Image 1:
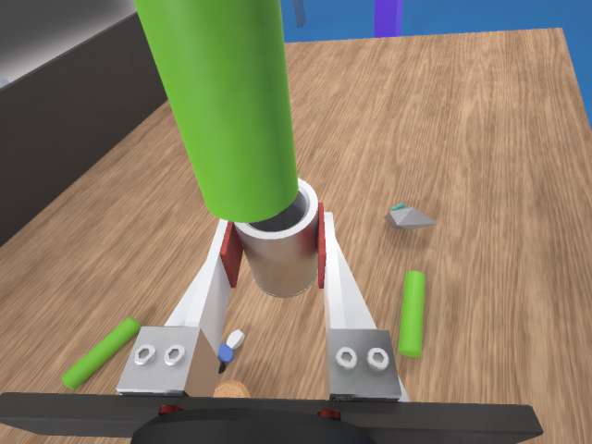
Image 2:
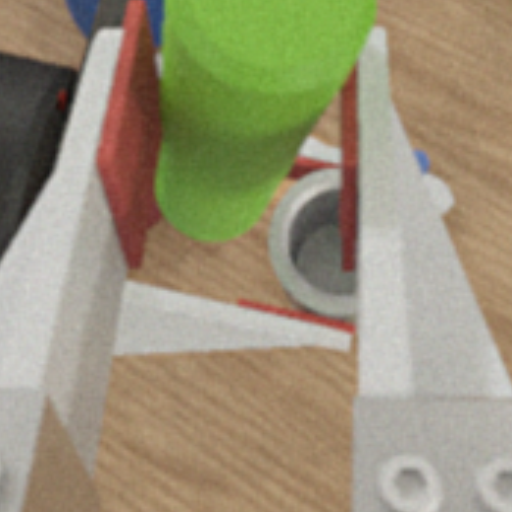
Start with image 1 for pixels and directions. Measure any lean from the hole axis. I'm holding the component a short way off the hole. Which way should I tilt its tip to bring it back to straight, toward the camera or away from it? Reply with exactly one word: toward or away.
away
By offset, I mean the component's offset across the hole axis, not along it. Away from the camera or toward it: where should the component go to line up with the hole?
Away from it
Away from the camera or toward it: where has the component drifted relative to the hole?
Toward it
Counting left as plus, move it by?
-5.7 mm
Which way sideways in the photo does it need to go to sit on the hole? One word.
right
